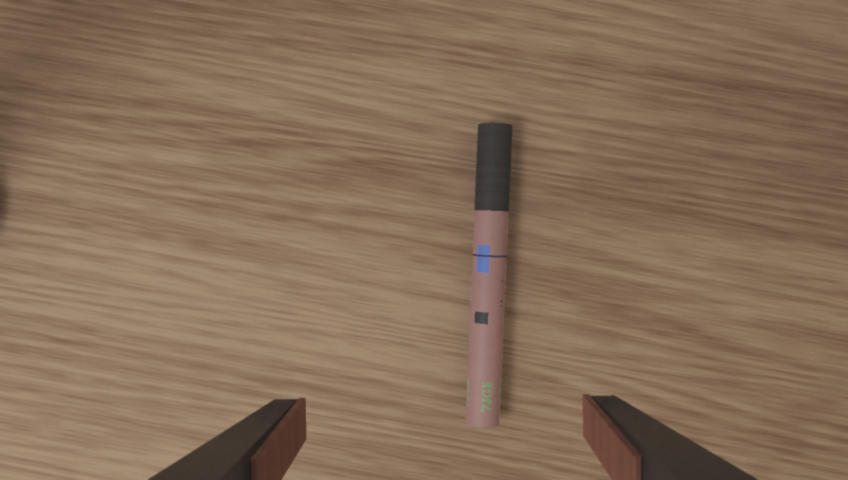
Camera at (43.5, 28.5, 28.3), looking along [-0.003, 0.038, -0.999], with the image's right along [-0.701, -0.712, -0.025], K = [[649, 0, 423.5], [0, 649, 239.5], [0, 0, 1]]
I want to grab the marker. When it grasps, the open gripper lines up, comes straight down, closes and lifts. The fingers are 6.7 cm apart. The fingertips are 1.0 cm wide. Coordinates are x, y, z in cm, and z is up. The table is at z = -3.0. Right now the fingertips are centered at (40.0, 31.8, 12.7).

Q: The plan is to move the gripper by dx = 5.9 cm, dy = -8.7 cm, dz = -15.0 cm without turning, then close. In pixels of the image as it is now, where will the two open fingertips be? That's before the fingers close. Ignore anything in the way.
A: (415, 104) and (558, 100)

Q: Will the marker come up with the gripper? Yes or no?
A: No
